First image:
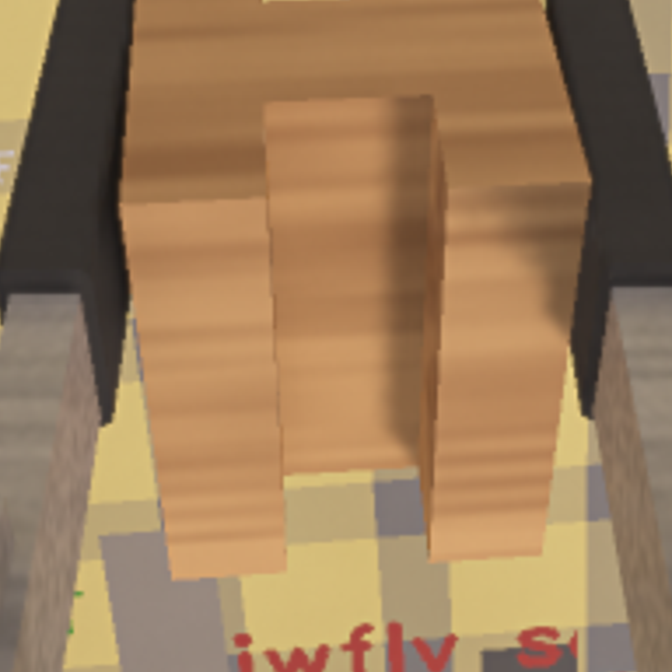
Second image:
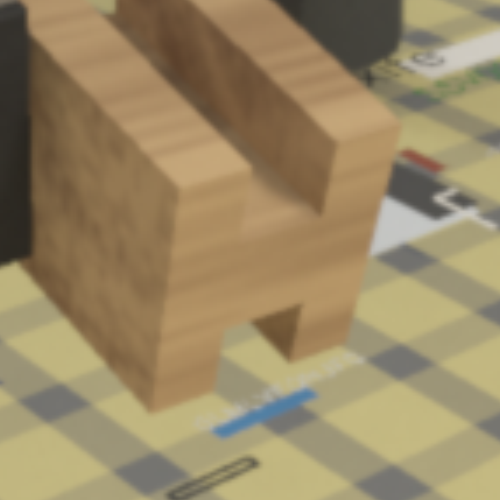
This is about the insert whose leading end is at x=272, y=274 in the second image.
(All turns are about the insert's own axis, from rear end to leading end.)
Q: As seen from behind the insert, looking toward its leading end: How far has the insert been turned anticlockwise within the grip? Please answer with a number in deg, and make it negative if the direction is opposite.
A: 3
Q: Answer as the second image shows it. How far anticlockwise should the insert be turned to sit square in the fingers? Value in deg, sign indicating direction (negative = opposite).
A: 3
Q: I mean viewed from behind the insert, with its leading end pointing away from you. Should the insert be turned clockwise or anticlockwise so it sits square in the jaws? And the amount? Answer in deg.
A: Clockwise, 3°
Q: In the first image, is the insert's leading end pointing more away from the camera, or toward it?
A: Away
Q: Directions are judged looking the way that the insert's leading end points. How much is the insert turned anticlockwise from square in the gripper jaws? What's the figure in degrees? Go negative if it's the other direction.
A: 3
